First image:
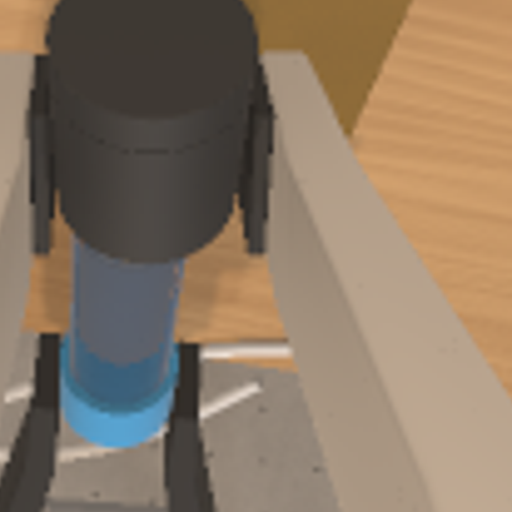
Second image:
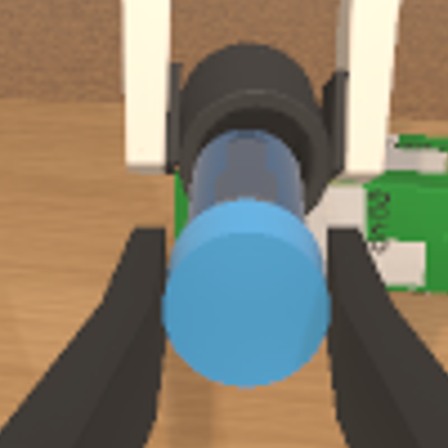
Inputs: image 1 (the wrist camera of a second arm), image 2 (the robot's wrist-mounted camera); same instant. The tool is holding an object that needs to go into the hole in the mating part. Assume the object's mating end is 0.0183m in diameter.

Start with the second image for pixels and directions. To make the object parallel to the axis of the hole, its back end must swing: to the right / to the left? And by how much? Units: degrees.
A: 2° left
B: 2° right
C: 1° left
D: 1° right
B
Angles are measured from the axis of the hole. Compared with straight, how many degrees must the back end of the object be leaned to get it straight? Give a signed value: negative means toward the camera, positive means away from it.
+3°
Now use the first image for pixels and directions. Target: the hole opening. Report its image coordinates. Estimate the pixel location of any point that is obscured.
(145, 186)
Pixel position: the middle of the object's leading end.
(132, 216)
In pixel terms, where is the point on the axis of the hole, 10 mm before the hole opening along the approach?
(144, 222)
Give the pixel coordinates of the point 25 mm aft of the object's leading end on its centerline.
(124, 300)
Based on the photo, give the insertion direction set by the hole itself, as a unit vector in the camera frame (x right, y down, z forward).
[0.00, -0.62, -0.79]
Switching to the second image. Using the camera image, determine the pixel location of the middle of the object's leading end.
(246, 180)
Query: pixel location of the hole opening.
(255, 165)
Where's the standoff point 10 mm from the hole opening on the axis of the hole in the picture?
(258, 184)
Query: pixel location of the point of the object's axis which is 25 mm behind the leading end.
(246, 227)
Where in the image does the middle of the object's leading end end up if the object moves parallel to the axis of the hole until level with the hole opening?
(244, 164)
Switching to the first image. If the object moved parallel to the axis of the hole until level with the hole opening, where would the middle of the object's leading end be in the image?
(133, 186)
